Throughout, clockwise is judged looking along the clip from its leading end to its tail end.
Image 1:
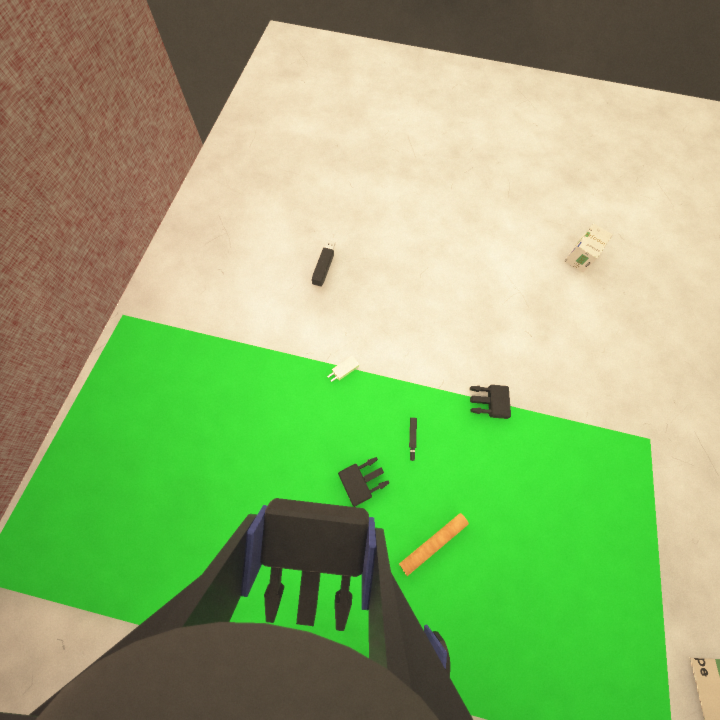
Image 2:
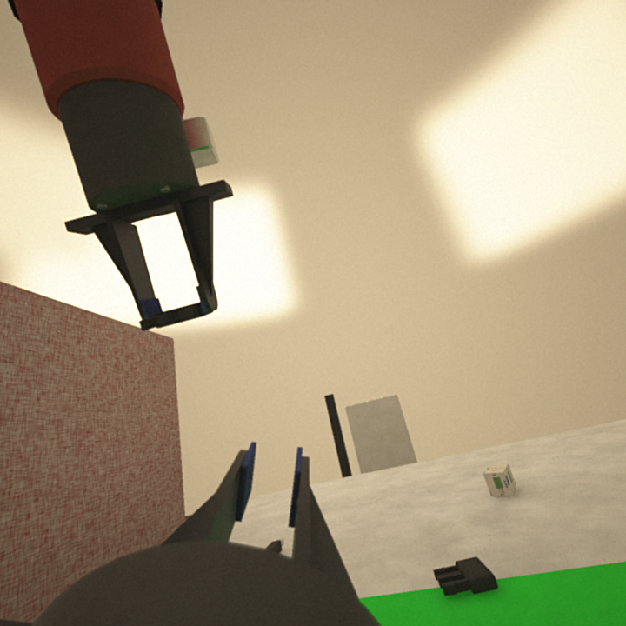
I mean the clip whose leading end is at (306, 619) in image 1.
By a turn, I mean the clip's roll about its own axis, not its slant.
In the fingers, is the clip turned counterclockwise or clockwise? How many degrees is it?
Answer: counterclockwise, 1°
